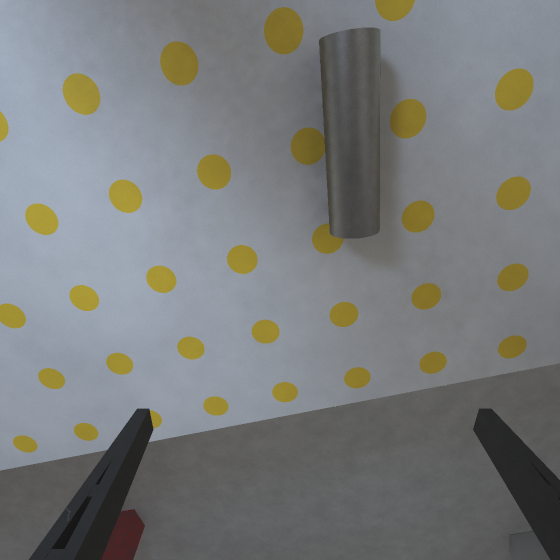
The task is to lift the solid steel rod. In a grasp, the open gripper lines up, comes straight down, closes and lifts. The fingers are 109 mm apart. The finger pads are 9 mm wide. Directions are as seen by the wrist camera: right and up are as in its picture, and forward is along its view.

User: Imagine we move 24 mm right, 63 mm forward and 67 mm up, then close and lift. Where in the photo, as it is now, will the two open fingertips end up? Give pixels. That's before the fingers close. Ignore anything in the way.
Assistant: [242, 242] and [454, 241]

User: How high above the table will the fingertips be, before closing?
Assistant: 15 mm

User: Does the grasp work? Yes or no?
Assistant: No

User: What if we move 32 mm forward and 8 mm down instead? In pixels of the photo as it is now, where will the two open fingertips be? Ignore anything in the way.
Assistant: [178, 407] and [434, 407]

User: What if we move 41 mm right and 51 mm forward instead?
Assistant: [274, 377] and [502, 377]
